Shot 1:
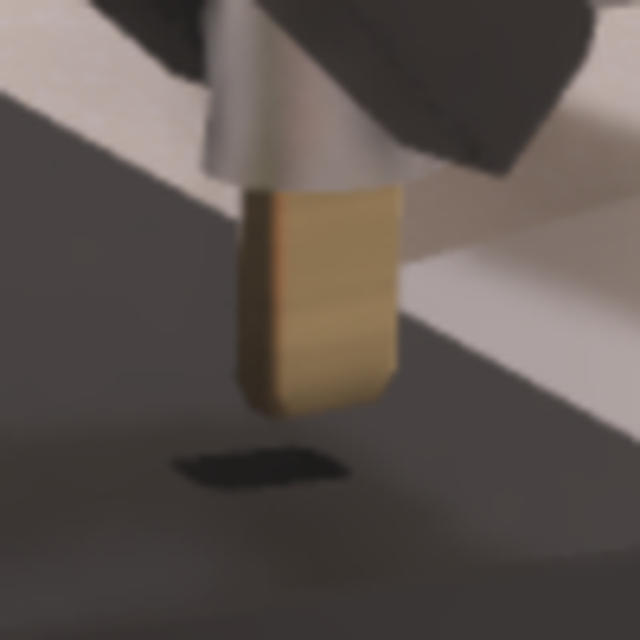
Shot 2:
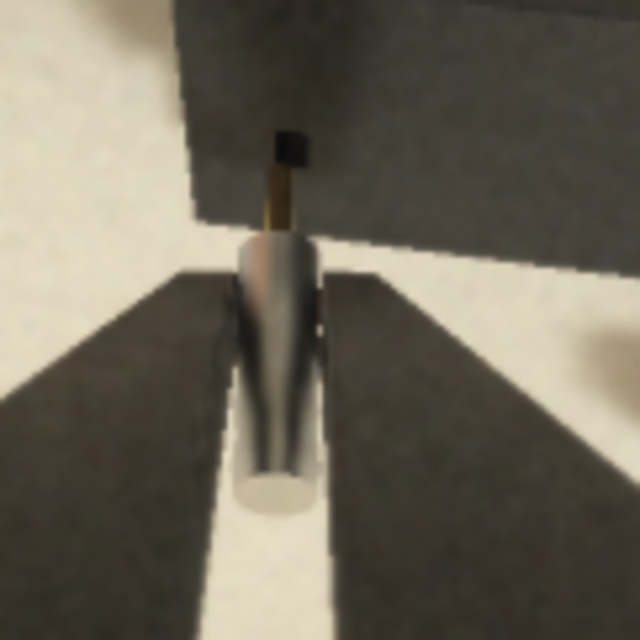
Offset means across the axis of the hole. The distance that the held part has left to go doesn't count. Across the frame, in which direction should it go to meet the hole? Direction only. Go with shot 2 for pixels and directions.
right
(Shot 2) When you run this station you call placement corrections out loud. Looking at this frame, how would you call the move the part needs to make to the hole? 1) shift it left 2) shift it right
2
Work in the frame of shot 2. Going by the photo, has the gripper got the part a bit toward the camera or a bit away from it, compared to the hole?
A bit away from the camera, 1.4 mm.
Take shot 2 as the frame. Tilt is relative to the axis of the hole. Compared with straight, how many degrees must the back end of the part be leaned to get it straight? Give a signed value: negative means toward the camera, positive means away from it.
+5°
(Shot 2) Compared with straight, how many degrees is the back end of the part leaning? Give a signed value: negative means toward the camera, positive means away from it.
-5°
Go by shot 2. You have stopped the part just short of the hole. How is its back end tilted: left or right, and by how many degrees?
Right, 7°
